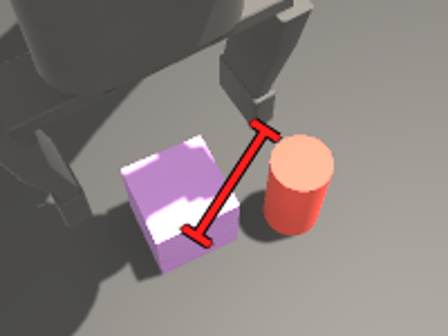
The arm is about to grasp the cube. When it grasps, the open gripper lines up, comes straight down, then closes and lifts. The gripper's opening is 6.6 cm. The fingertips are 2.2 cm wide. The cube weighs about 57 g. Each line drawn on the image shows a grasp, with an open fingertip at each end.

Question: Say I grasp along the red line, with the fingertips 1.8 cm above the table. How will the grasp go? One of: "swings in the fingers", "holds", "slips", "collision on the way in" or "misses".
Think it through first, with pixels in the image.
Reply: Open fingertips: (196, 236) and (265, 130)
Way in: a finger hits the cube at (170, 206).
Answer: collision on the way in
